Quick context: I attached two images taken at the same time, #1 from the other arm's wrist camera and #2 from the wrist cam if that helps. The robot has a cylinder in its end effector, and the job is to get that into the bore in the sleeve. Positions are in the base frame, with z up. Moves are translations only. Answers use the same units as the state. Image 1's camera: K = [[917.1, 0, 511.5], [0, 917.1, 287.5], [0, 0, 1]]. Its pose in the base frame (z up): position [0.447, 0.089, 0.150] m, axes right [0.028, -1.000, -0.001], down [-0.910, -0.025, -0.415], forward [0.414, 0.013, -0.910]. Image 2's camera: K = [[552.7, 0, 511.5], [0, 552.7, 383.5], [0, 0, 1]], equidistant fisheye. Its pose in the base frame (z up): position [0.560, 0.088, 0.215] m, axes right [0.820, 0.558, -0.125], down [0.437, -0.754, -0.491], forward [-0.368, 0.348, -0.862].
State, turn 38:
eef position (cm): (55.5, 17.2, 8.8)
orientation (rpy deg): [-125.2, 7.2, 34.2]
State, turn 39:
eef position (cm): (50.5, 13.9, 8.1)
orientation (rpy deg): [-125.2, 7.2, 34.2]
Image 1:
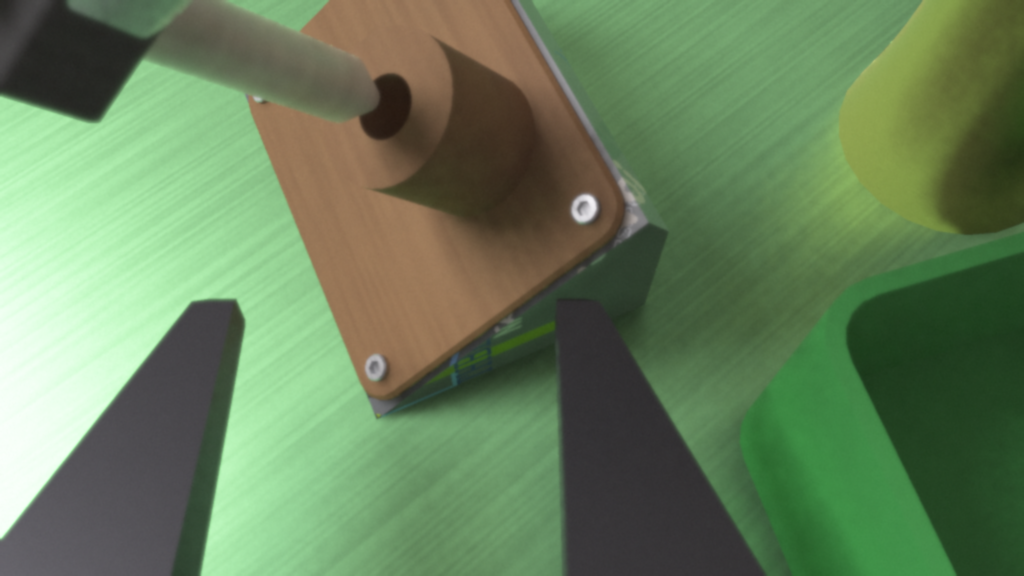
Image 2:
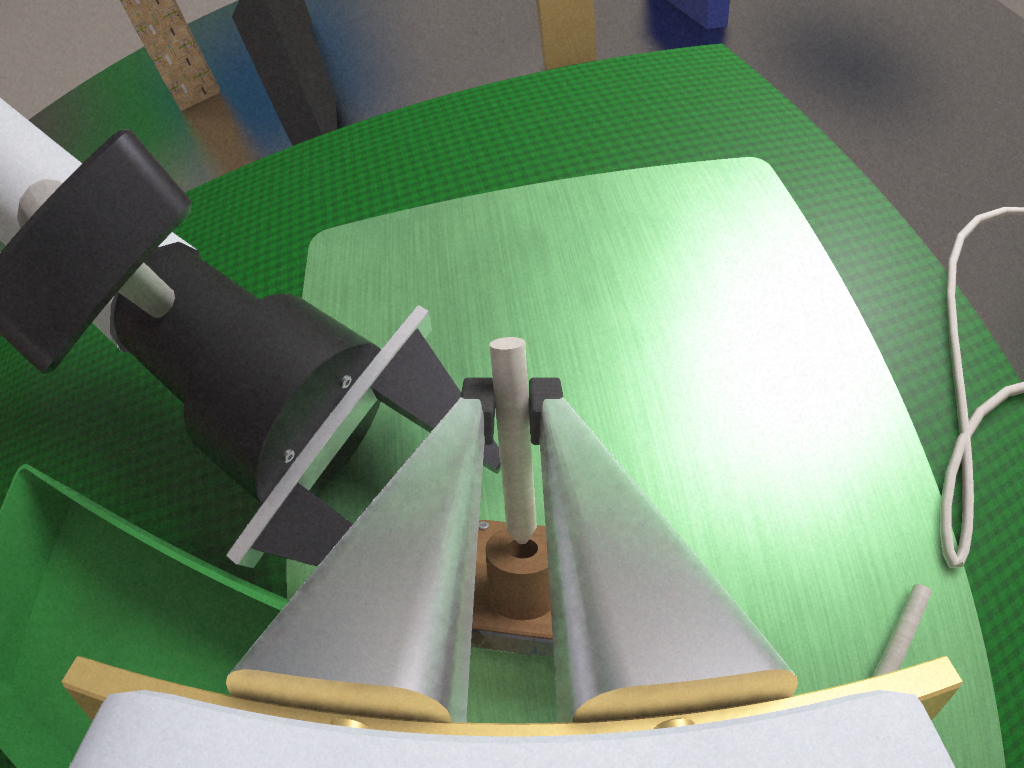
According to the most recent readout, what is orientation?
[-125.2, 7.2, 34.2]
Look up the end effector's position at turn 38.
(55.5, 17.2, 8.8)
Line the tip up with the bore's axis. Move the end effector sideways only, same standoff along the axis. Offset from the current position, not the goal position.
(0.0, 0.0, 0.0)
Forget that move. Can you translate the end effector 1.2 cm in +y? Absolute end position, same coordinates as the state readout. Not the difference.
(50.5, 15.1, 8.1)
